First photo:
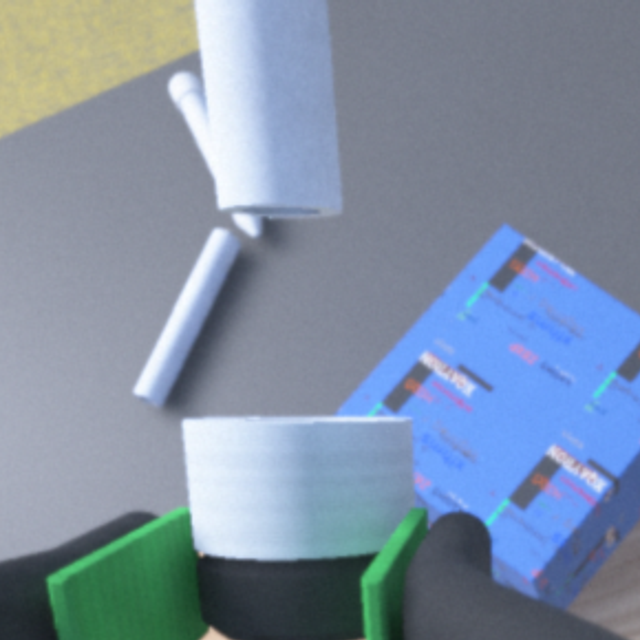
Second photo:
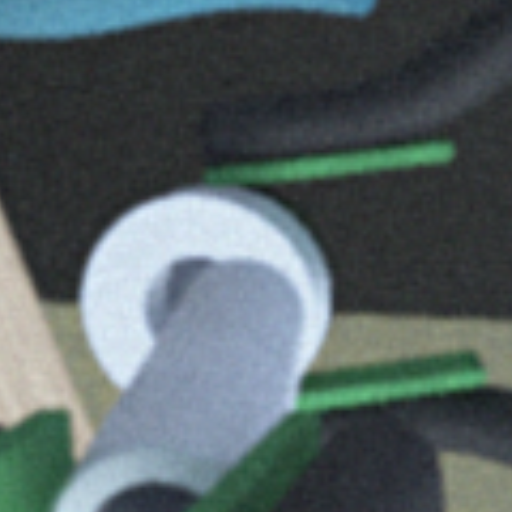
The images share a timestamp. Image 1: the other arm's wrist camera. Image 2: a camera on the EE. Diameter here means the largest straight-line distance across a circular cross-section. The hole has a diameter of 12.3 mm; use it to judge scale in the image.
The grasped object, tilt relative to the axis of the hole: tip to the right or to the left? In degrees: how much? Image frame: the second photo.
left, 5 degrees
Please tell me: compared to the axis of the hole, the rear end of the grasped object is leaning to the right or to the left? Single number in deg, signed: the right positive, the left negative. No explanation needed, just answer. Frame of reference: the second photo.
5
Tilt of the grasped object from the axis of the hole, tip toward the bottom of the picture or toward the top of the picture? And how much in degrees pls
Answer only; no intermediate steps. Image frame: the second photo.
0 degrees
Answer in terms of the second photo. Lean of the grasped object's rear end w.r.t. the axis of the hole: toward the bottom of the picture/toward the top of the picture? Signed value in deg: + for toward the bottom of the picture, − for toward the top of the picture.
0
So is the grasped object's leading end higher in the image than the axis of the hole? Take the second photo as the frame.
yes
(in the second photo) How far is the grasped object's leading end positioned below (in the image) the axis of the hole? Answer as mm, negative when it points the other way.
-2.5
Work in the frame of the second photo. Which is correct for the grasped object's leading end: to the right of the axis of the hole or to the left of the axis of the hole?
right
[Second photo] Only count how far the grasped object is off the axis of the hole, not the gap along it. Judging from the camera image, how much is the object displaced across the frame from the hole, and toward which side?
8.0 mm toward the right
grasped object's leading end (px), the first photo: (282, 211)
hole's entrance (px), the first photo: (301, 419)
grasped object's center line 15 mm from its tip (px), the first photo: (265, 38)
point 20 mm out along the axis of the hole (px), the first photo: (289, 231)
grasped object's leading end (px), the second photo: (245, 317)
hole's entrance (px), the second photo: (201, 312)
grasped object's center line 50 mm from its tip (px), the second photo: (205, 424)
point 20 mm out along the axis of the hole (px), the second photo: (165, 343)
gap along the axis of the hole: 20.5 mm
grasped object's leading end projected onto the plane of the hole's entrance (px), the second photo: (273, 287)
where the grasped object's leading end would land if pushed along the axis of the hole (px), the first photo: (295, 421)
